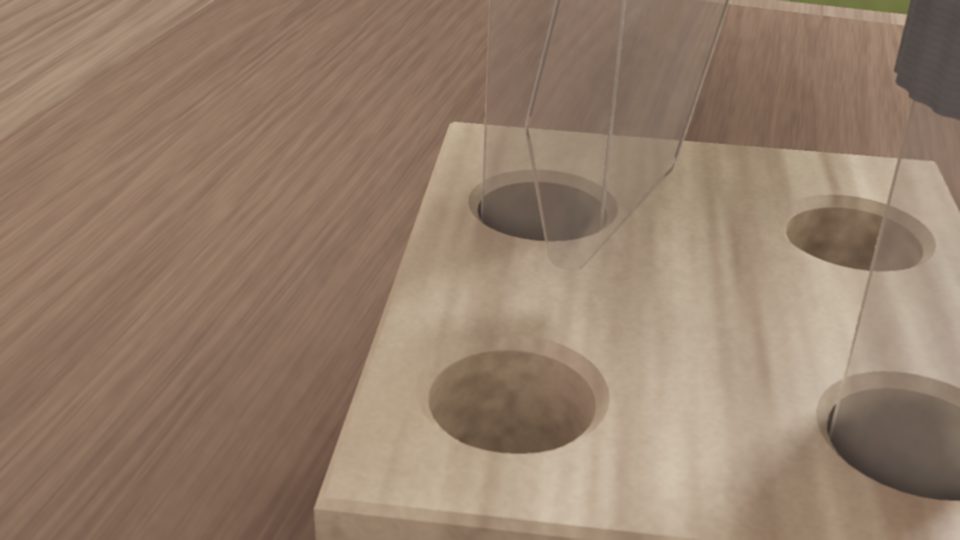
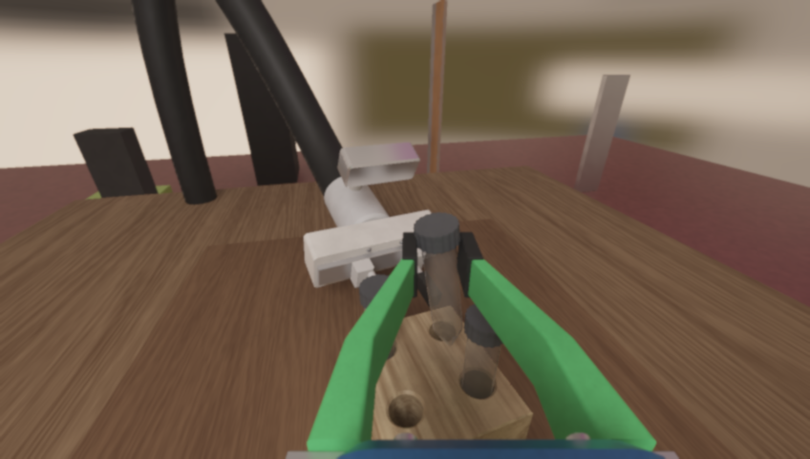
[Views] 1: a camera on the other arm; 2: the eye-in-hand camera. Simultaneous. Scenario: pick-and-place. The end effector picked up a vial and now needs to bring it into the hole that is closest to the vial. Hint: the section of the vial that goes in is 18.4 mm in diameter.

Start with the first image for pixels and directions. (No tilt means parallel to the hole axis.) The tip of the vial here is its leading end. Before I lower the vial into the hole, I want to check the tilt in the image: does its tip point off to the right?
No
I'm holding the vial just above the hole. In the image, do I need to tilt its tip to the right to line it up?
Yes
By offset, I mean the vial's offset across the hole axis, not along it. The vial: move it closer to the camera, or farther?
Closer
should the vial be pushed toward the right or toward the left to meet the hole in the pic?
toward the left
